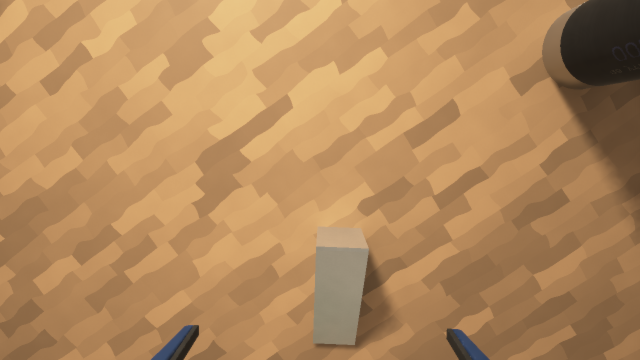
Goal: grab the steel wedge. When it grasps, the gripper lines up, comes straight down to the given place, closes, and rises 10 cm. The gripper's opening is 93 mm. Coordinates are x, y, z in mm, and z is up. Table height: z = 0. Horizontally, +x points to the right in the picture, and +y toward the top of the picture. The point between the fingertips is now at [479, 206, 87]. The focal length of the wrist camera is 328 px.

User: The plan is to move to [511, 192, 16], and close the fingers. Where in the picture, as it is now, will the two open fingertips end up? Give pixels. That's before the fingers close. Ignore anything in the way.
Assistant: [299, 281] and [455, 283]

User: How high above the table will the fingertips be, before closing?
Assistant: 16 mm

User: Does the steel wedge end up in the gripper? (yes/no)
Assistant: yes
